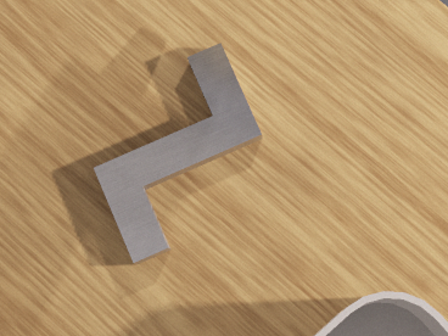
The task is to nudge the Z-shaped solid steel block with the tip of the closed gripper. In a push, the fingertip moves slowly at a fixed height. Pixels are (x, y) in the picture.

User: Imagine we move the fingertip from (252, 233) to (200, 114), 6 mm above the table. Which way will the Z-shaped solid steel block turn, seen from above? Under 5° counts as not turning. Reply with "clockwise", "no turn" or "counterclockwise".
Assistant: counterclockwise
